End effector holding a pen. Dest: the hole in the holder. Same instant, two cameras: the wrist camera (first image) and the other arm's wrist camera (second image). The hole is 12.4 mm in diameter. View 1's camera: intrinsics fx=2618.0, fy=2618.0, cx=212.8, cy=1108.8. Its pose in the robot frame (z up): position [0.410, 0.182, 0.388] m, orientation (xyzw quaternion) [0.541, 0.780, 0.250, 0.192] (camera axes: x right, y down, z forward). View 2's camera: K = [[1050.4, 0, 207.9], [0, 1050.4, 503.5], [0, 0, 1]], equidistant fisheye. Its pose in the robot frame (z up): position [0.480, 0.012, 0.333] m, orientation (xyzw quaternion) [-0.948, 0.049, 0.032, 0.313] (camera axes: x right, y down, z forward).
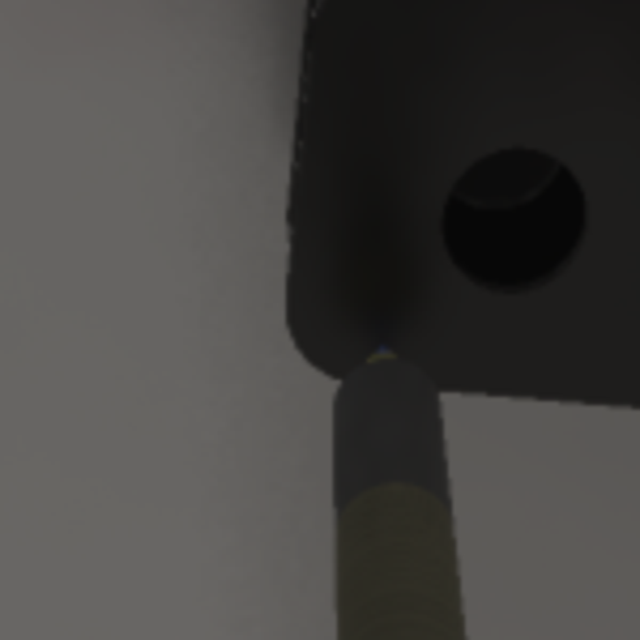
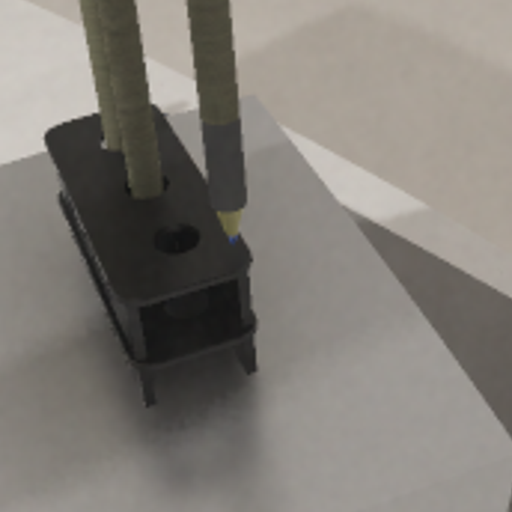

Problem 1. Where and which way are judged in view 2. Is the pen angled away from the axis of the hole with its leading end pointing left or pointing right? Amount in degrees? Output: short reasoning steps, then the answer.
Leading end at (232, 243)
50 mm back along its center line: (215, 73)
If it were straight, that would be at (215, 73)
The difference has a component of 0.0 px right
At about 4.54 px/mm, that's 0.0 / 4.54 = 0.0 mm
Its tail end leans asin(0.0 / 50) = 0° that way
So: 0 degrees

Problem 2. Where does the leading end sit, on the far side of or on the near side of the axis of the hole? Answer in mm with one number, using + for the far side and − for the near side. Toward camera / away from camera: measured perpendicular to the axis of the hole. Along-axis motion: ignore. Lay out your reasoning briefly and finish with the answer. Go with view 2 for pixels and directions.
View 2: leading end at (232, 243), hole at (176, 238)
View 1: leading end at (382, 352), hole at (514, 222)
Let g be the gap along the axis, d the offset away from view 2's camera, and s the offset to the right in view 2
s ≈ 14.0 mm
In view 2 it looks -3.2 mm out along the axis: 0.78 g + 0.63 d - 0.02 s = -3.2
In view 1 it looks -13.3 mm across the axis (right is positive): 0.82 d - 0.57 s = -13.3
Solving: g = 1.5 mm, d = -6.5 mm
So: -6.5
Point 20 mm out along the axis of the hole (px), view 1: (530, 304)
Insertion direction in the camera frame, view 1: [0.03, -0.60, 0.80]
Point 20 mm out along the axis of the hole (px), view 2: (167, 176)
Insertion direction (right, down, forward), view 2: [0.09, 0.59, 0.80]
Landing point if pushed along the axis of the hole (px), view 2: (233, 248)
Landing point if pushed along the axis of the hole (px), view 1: (382, 346)

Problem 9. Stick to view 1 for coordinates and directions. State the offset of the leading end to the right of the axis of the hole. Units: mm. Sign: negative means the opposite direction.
-12.6

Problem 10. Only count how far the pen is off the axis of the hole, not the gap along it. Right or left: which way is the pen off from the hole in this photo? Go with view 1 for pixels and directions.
It's off to the left.

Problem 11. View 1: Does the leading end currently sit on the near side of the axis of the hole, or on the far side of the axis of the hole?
Far side

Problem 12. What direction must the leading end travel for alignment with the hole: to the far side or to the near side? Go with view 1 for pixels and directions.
Near side
